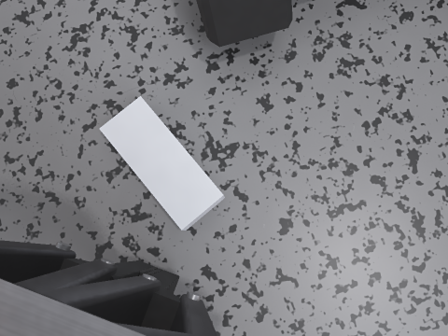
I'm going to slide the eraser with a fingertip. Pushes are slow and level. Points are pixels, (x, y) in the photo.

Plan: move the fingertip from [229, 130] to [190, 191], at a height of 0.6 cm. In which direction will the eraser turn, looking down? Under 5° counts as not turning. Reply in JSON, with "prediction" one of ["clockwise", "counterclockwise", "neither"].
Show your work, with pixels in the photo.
In the photo, it goes mostly down.
The center of mass is at [163, 163].
The push's line passes right of the center of mass.
Pushing down, right of the center of mass, turns it clockwise.
Answer: {"prediction": "clockwise"}
